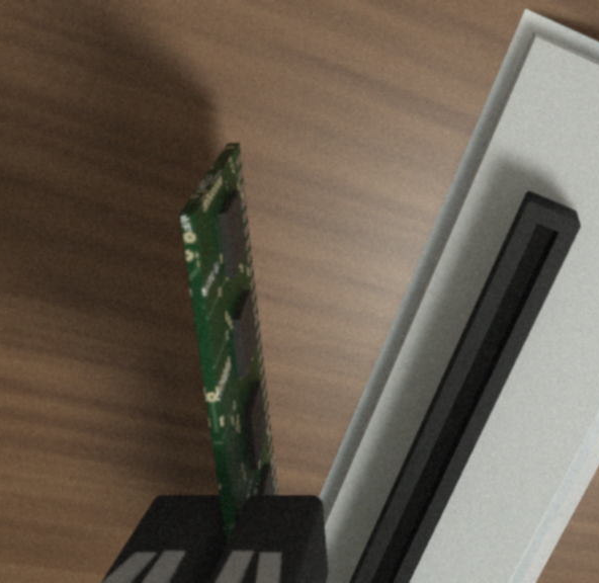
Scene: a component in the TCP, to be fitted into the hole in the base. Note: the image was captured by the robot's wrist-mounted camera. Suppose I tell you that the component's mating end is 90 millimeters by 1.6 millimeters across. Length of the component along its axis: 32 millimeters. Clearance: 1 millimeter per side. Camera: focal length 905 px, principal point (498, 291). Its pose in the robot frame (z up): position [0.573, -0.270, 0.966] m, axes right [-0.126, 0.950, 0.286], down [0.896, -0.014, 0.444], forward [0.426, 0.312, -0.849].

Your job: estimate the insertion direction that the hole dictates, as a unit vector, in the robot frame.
[0.09, 0.30, -0.95]

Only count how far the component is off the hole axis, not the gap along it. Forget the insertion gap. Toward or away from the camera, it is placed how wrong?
Too much toward the camera

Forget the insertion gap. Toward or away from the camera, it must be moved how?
Away from the camera
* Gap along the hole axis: 6.1 mm
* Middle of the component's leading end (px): (265, 423)

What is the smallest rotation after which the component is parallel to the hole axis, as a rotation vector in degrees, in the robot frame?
[7, -2, 0]
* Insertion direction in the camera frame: [0.00, -0.35, 0.94]

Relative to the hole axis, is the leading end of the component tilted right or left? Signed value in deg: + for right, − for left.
-7

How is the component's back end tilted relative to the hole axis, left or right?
Right
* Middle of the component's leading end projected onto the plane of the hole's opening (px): (274, 405)

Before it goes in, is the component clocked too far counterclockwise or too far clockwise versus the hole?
counterclockwise

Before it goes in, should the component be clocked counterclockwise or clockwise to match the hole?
clockwise
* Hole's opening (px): (435, 469)
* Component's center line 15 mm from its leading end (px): (252, 478)

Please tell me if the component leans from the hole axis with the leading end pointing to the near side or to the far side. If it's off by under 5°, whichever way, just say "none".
none

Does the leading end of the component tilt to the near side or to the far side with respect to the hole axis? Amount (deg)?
Near side, 1°
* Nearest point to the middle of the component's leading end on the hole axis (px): (432, 489)

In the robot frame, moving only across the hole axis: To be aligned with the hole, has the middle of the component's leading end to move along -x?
No
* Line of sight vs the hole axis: 32°
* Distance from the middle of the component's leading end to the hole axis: 28.6 mm
